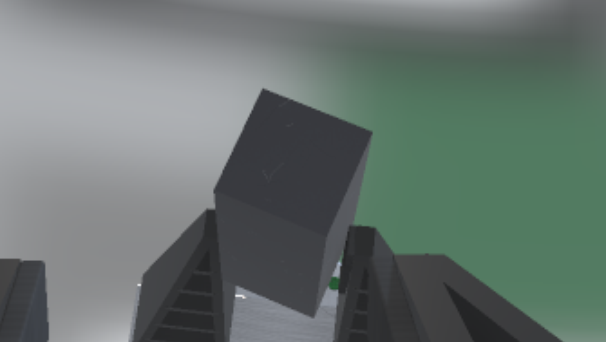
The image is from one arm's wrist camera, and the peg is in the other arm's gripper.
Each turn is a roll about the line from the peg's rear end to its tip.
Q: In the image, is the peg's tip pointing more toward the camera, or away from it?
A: Toward

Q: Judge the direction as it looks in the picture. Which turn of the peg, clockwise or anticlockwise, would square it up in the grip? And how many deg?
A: 17° anticlockwise
